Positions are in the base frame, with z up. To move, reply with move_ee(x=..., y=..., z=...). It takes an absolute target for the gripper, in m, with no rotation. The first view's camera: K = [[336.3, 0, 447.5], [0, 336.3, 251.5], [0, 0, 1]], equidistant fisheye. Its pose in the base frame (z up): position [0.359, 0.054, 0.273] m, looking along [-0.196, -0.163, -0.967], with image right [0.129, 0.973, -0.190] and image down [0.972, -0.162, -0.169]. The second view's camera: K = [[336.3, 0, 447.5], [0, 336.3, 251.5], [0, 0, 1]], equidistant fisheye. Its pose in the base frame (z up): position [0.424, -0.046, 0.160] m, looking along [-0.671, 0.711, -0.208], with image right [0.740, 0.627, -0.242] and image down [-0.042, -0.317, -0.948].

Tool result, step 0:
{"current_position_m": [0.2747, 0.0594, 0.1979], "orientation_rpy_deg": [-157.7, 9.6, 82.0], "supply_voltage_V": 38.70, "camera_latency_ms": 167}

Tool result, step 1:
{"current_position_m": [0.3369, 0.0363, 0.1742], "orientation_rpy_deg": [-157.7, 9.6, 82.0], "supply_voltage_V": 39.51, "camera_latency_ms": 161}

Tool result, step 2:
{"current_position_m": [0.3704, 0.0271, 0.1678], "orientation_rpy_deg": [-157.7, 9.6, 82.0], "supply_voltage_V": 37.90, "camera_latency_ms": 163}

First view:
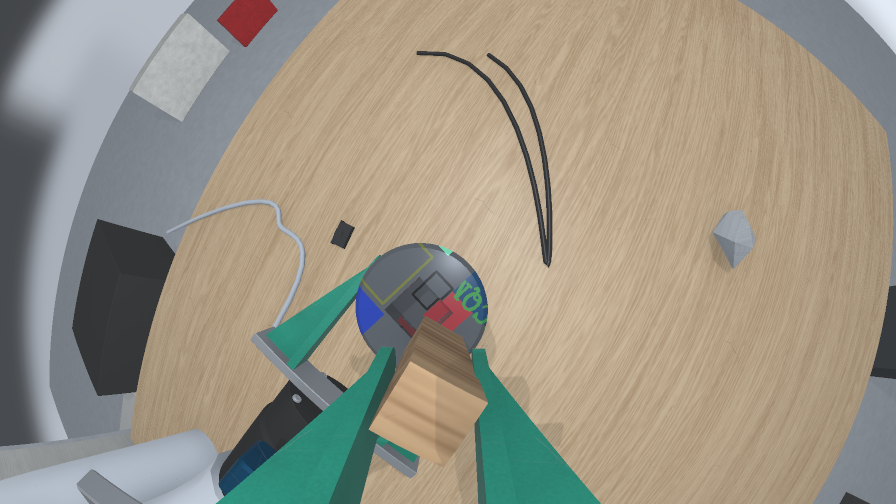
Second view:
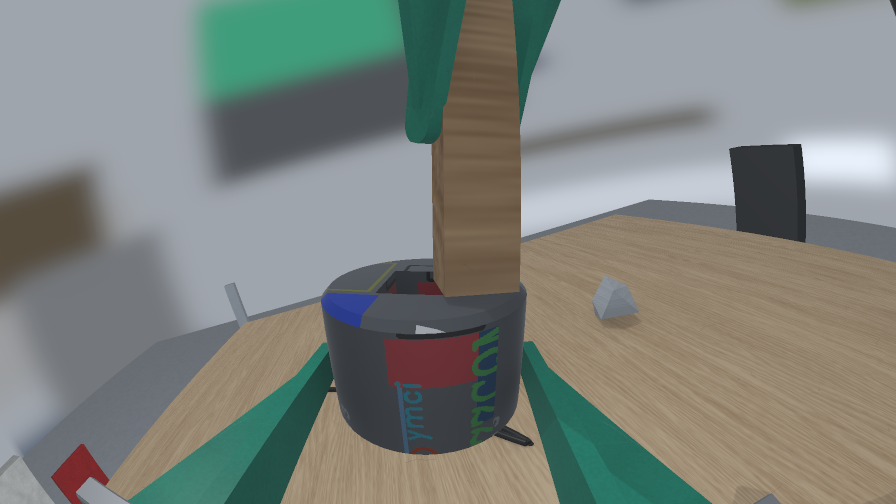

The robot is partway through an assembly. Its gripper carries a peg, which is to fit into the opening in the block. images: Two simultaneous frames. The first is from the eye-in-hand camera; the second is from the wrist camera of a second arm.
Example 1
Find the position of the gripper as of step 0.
[0.2747, 0.0594, 0.1979]
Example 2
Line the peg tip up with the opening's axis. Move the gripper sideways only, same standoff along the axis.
move_ee(x=0.3556, y=0.0233, z=0.1710)
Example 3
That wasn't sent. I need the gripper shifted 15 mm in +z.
move_ee(x=0.3704, y=0.0271, z=0.1828)
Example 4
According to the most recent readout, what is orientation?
[-157.7, 9.6, 82.0]
